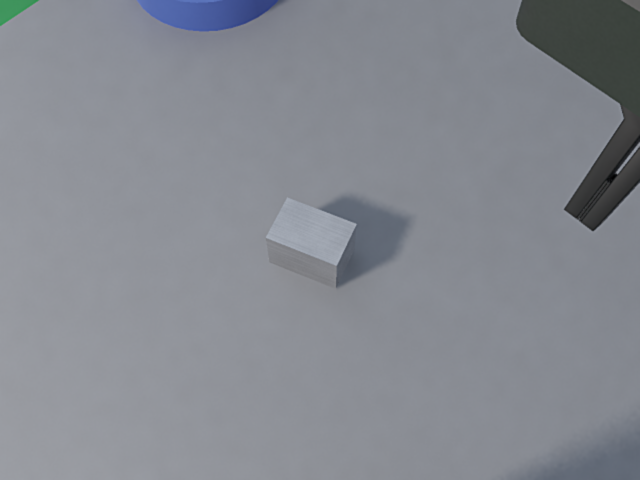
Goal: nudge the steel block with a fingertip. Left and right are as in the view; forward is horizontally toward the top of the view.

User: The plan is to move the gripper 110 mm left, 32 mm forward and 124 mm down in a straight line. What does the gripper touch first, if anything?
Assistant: The steel block
